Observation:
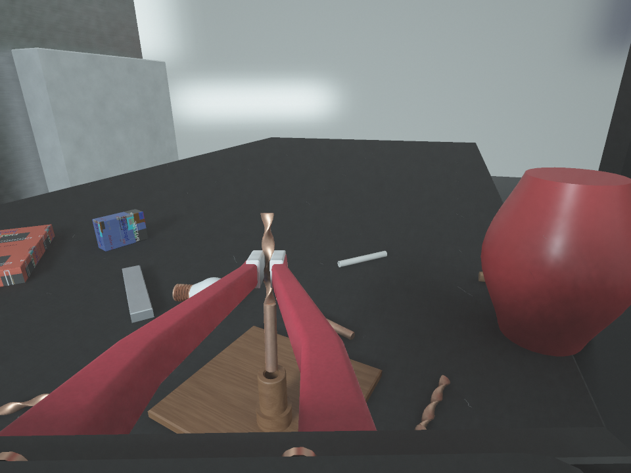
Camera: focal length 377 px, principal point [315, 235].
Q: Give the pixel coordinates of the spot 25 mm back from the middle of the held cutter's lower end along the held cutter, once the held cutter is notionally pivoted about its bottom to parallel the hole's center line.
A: [268, 325]
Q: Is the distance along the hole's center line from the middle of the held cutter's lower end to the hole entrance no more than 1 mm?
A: Yes
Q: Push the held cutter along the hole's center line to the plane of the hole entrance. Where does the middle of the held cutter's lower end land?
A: [271, 370]
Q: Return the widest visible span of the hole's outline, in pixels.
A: 15
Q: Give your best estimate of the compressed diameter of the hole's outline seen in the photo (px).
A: 10
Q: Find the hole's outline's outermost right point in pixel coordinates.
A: [278, 372]
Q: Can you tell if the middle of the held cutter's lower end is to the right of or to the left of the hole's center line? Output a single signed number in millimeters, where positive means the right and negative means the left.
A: +0.1
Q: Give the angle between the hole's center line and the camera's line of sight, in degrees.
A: 50
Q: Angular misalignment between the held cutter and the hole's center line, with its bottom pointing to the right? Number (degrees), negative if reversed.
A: -2
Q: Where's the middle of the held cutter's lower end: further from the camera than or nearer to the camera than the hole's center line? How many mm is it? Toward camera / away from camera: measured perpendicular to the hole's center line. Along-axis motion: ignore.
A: 1.5 mm further
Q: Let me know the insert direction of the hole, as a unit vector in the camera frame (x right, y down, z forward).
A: [0.01, 0.94, 0.35]
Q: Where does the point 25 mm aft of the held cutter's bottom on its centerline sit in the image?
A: [270, 321]
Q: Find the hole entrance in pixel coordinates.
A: [271, 373]
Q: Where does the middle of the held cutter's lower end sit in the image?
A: [271, 369]
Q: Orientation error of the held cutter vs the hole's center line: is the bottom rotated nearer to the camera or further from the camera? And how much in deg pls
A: 9° nearer
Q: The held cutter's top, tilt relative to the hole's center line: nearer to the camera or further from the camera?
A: Further
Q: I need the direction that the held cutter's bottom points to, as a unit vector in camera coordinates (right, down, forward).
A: [0.00, 0.98, 0.20]
